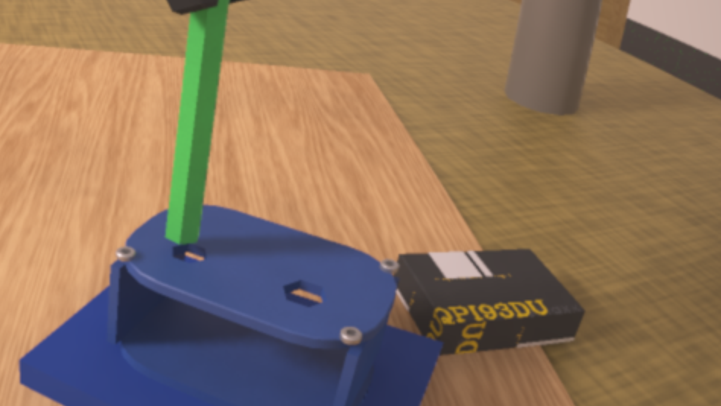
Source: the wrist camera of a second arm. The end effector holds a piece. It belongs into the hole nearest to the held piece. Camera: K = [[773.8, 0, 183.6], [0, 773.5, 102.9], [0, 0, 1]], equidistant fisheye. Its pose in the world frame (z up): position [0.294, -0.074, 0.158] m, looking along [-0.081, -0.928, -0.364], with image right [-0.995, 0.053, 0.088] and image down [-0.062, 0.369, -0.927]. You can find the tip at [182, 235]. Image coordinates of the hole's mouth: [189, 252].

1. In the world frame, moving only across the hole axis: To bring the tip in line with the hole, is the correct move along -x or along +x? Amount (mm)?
-x, 2.1 mm

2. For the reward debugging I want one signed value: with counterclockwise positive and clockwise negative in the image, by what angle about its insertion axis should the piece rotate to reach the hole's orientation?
11°

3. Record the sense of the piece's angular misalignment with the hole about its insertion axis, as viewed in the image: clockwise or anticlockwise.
clockwise

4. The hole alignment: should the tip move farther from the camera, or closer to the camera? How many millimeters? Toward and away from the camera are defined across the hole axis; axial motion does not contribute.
closer, 2.6 mm

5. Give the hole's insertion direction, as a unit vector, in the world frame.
[0.00, 0.00, -1.00]

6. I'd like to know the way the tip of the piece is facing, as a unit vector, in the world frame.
[0.02, 0.03, -1.00]

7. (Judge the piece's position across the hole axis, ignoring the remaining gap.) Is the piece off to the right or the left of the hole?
It's off to the left.

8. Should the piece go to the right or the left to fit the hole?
It should go to the right.

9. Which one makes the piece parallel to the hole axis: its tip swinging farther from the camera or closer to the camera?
farther
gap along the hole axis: 3.7 mm
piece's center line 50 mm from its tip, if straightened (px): [199, 64]
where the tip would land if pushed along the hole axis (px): [181, 246]
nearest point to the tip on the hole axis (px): [190, 241]
